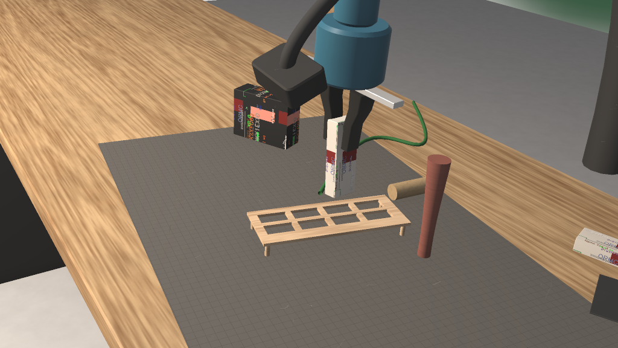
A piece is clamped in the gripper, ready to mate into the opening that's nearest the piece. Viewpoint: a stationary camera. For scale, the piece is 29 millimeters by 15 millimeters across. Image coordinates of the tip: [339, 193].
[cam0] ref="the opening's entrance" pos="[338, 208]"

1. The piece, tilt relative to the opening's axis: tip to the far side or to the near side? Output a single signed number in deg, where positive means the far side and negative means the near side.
-5
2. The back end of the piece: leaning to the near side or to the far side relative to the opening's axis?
far side
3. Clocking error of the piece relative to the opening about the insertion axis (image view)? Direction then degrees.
CCW 21 deg
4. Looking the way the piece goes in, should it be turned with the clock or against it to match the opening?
With it
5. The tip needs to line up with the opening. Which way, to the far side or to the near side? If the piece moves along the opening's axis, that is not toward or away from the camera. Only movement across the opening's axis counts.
near side
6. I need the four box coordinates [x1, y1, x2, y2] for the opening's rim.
[322, 203, 354, 214]
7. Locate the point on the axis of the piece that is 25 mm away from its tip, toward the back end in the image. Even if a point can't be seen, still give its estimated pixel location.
[340, 171]
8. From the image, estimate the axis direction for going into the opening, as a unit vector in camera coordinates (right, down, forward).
[-0.06, 0.89, 0.45]
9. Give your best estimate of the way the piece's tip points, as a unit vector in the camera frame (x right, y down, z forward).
[-0.02, 0.93, 0.37]
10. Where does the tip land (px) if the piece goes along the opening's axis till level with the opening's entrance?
[338, 207]
